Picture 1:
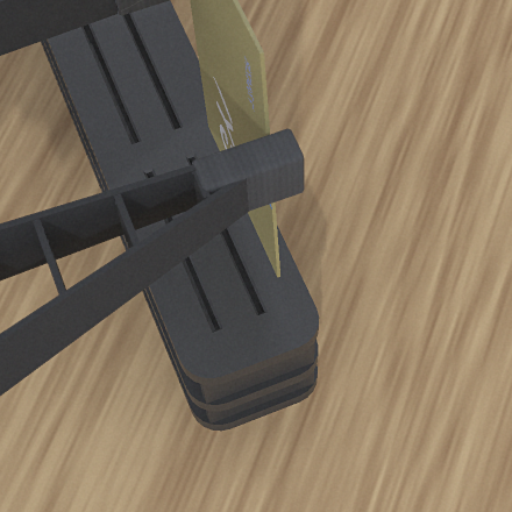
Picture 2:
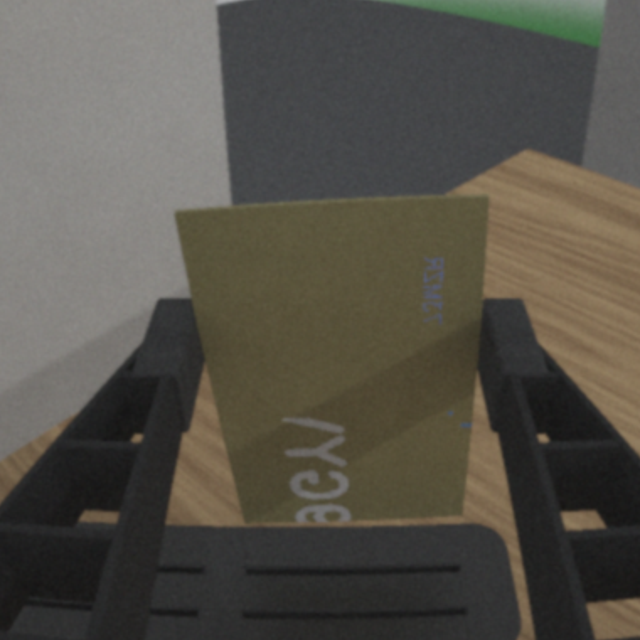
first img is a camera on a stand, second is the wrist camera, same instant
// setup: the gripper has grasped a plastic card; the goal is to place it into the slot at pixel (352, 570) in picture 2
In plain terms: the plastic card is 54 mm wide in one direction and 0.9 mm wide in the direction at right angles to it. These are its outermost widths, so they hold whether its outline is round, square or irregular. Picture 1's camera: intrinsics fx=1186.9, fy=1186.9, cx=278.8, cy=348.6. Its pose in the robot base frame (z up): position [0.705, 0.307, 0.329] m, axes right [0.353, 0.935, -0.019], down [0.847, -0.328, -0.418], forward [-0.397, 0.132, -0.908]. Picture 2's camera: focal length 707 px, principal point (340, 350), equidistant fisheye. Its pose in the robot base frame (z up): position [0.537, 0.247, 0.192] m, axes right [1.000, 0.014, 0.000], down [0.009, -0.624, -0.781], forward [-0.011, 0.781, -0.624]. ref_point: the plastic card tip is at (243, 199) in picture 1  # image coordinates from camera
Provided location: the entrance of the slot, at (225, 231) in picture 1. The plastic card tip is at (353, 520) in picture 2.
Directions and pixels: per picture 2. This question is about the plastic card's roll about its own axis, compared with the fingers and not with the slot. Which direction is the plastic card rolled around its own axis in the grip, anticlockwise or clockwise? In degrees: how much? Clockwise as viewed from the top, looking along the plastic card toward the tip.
0 deg

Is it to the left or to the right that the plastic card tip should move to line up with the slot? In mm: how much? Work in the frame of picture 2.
right, 0.2 mm

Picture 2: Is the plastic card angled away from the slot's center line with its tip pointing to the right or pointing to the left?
right

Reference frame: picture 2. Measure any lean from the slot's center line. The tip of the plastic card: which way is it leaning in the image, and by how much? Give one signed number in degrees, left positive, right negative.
-3°

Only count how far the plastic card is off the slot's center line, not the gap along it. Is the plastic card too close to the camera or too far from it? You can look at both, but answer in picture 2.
Too far

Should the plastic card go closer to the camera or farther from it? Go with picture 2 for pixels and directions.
Closer

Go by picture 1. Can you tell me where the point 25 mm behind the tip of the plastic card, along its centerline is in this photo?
(236, 142)

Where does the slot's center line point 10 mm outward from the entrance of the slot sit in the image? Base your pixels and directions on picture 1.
(222, 213)

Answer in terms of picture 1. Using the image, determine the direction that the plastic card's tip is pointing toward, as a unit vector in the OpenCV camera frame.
[0.04, 0.47, 0.88]

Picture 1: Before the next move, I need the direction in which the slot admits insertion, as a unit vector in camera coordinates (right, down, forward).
[0.02, 0.42, 0.91]

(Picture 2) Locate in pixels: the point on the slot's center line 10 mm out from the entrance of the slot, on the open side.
(353, 548)

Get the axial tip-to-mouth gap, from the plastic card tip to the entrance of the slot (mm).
13.4 mm

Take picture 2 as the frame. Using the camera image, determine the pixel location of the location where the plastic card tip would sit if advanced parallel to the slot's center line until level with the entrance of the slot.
(352, 550)

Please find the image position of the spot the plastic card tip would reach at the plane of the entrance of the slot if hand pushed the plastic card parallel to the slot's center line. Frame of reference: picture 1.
(245, 224)
